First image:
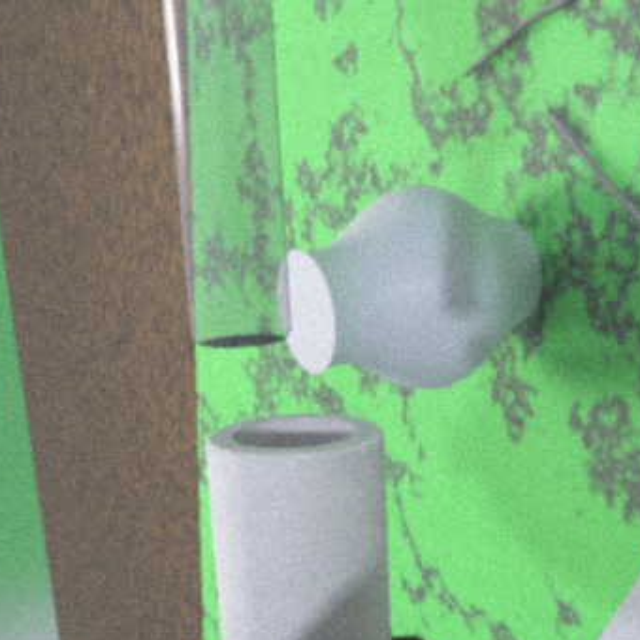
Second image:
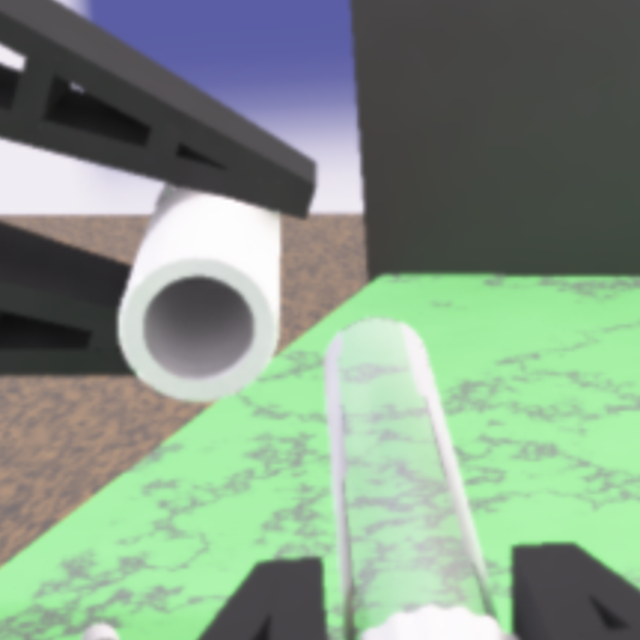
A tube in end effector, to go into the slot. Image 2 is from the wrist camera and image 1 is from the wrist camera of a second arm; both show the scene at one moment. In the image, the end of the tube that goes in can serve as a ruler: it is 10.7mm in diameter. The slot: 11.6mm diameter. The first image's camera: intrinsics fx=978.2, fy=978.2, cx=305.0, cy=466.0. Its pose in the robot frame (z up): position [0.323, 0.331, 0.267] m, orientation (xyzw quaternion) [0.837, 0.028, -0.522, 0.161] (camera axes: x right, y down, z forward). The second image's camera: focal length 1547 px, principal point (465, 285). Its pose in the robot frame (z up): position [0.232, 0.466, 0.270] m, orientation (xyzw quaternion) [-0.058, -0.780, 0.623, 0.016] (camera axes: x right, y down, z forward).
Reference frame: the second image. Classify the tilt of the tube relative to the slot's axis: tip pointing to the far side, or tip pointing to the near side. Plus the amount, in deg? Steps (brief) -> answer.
If it were straight, the tube would be seen about 20° from end-on
It's seen about 20° from end-on
Its rear end leans 20 - 20 = 0°
So: 0°

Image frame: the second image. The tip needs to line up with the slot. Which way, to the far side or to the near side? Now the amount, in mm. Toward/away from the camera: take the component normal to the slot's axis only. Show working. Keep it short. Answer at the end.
The second image: tip at (375, 363), slot at (199, 329)
The first image: tip at (242, 340), slot at (294, 432)
Let g be the gap along the axis, d the offset away from the second image's camera, and s the offset to the right in the second image
s ≈ 18.1 mm
In the second image it looks 0.8 mm out along the axis: 0.32 g + 0.93 d - 0.16 s = 0.8
In the first image it looks 10.2 mm out along the axis: 0.97 g + 0.09 d + 0.22 s = 10.2
Solving: g = 6.2 mm, d = 1.8 mm
So: near side, 1.8 mm

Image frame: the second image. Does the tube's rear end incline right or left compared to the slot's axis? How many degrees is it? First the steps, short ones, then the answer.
Tip at (375, 363)
50 mm back along its center line: (416, 599)
If it were straight, that would be at (416, 599)
The difference has a component of 0.0 px left
At about 13.97 px/mm, that's 0.0 / 13.97 = 0.0 mm
Its rear end leans asin(0.0 / 50) = 0° that way
So: 0°
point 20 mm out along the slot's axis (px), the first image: (280, 208)
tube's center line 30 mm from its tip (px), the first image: (220, 40)
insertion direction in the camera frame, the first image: [0.06, 0.96, 0.27]
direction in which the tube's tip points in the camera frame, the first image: [0.06, 0.96, 0.27]
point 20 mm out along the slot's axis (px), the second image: (188, 397)
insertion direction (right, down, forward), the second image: [-0.11, -0.29, 0.95]
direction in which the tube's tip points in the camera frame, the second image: [-0.11, -0.29, 0.95]
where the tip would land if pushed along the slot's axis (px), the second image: (372, 343)
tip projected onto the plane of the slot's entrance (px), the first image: (246, 397)

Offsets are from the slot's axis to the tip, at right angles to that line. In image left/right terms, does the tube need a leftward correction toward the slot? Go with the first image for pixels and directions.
No

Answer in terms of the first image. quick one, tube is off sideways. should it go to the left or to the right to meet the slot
to the right
